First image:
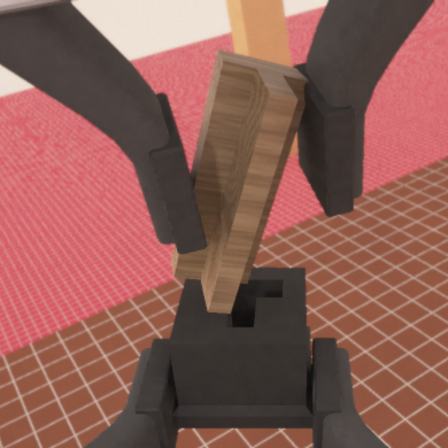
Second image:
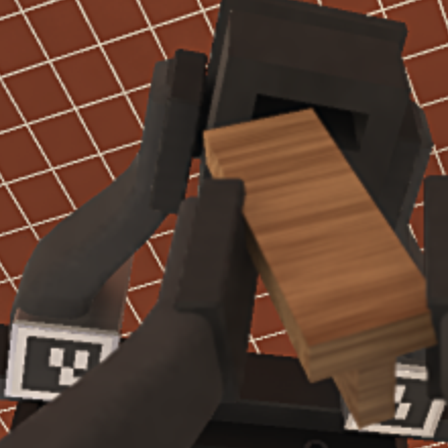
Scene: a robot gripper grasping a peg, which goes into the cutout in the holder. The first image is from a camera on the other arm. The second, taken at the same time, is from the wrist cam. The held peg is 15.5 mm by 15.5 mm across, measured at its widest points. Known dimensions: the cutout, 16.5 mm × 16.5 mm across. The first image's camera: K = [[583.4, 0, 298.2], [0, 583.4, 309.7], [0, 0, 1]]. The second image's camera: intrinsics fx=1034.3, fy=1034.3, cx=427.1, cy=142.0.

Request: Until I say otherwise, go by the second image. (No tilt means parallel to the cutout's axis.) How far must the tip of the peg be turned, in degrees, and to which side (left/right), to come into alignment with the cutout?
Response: 17 degrees, right

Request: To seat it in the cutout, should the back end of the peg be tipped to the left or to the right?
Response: left

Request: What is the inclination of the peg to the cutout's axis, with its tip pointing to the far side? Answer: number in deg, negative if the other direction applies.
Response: -5

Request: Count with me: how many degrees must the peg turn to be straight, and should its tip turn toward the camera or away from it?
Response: 5 degrees, away from the camera.

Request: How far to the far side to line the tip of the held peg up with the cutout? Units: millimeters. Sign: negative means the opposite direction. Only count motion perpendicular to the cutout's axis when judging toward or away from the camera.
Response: 1

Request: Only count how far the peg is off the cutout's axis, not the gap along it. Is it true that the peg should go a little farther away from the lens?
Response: Yes

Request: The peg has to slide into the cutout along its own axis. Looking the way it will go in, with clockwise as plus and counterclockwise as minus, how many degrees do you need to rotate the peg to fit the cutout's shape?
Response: +15°
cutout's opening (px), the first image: (242, 302)
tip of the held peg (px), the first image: (213, 287)
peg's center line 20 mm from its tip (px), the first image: (236, 203)
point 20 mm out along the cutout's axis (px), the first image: (237, 217)
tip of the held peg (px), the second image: (261, 165)
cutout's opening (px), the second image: (301, 152)
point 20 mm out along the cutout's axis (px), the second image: (307, 229)
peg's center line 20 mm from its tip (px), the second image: (308, 249)
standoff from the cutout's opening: 4 mm
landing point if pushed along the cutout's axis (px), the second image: (261, 150)
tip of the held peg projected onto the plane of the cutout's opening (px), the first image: (214, 304)
